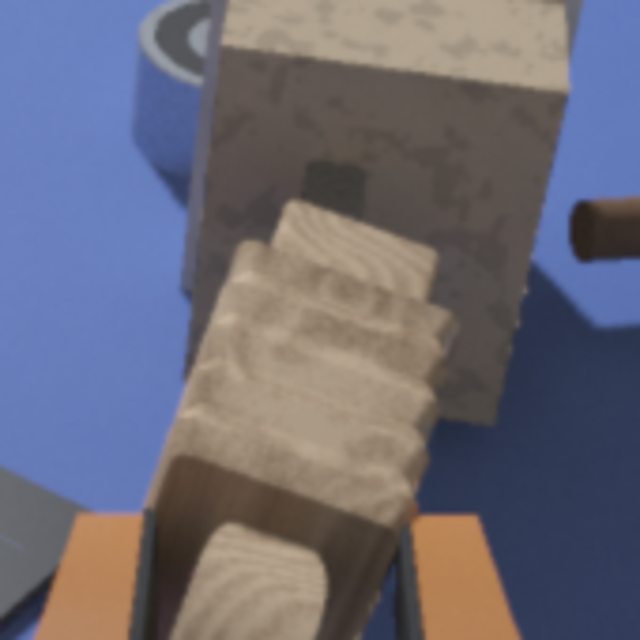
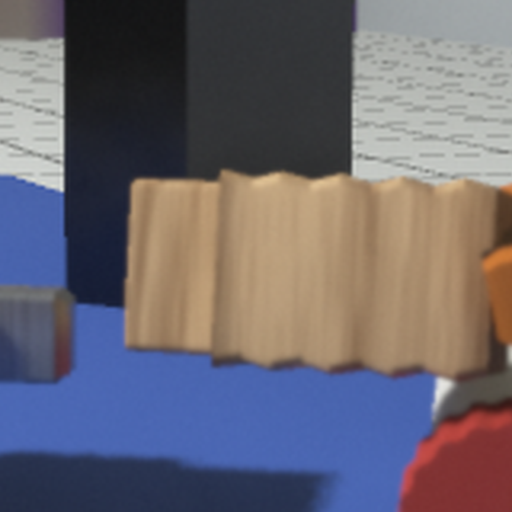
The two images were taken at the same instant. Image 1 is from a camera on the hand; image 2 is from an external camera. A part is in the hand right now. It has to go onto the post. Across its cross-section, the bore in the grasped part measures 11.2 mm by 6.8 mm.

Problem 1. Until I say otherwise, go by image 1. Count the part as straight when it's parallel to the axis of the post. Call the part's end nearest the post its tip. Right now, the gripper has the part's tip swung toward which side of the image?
Right
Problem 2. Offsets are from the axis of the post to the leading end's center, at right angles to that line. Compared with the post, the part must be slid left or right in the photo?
Left
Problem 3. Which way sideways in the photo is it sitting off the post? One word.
right
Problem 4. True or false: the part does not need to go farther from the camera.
False
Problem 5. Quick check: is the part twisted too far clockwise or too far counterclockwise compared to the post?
clockwise
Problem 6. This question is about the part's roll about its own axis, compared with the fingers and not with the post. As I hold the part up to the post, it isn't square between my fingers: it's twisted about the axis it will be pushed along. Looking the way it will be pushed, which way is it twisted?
Clockwise
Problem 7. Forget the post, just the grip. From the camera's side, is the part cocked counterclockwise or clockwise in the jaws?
clockwise
